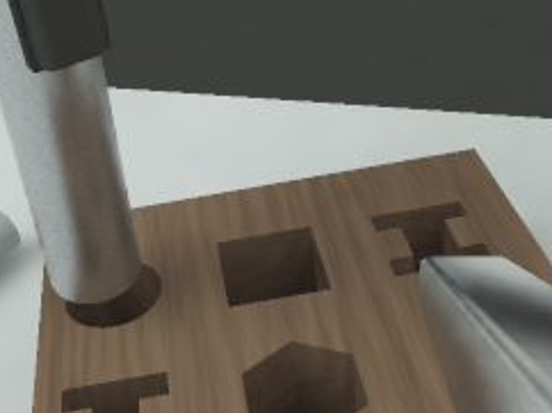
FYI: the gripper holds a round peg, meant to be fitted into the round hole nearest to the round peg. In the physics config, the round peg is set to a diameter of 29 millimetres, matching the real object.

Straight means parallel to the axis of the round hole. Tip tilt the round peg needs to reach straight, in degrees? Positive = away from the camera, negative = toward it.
-6°
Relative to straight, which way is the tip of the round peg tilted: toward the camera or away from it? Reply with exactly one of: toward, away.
away
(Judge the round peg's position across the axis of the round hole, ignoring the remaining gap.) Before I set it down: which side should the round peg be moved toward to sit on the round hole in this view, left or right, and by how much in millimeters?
Right, 3.3 millimeters
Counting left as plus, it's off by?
3.3 mm
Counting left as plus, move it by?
-3.3 mm
